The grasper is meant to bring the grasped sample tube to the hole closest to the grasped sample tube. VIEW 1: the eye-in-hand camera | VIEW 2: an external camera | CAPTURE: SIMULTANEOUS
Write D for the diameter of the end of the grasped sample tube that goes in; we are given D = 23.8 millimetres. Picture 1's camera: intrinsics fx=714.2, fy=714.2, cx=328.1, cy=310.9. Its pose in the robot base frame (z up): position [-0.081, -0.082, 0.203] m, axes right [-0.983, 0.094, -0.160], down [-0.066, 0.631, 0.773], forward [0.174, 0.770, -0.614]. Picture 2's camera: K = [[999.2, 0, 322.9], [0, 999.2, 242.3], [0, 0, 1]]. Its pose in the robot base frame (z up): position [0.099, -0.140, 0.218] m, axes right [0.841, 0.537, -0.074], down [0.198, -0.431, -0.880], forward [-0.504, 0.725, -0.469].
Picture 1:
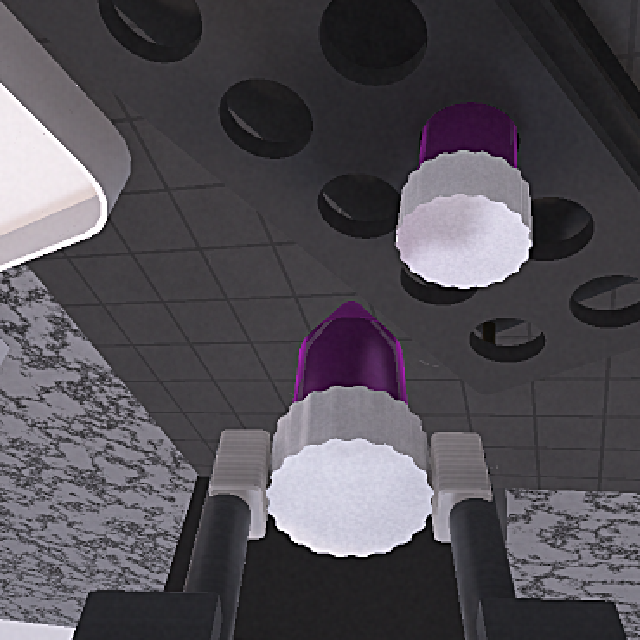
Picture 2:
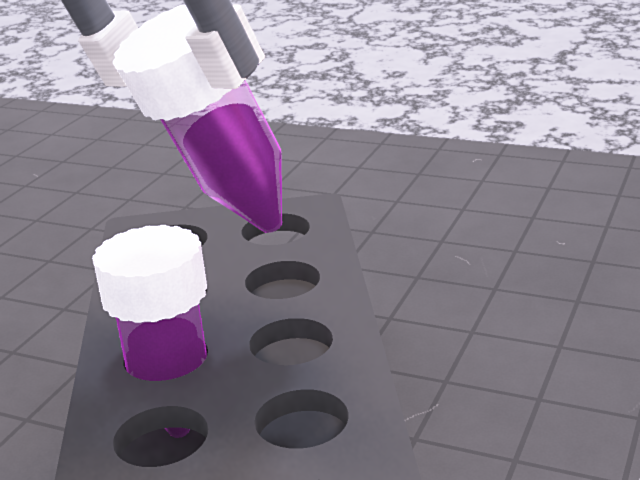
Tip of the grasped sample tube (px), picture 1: (351, 311)
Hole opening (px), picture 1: (360, 207)
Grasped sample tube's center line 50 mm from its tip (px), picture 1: (349, 448)
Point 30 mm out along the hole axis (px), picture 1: (345, 286)
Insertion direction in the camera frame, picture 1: [0.16, -0.77, 0.61]
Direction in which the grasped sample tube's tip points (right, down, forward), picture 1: [0.03, -0.53, 0.85]
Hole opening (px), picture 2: (290, 340)
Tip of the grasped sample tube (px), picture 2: (272, 225)
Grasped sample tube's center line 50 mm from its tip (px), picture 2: (192, 80)
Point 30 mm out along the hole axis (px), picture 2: (281, 252)
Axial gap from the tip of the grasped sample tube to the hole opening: 37.5 mm
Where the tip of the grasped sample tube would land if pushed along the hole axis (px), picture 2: (284, 337)
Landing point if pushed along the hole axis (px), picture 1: (369, 209)
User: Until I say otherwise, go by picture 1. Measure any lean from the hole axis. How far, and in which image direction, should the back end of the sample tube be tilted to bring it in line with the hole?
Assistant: 5.0° to the left
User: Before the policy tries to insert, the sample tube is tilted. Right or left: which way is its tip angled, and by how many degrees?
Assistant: Left, 5.0 degrees
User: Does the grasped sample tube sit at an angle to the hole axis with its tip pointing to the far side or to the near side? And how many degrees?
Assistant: Far side, 20.2°
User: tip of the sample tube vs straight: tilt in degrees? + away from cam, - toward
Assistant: +20.2°
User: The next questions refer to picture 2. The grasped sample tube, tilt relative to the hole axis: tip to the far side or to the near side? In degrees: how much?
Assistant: Far side, 9.7°
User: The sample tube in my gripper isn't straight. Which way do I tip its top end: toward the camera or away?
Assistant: Away from the camera.
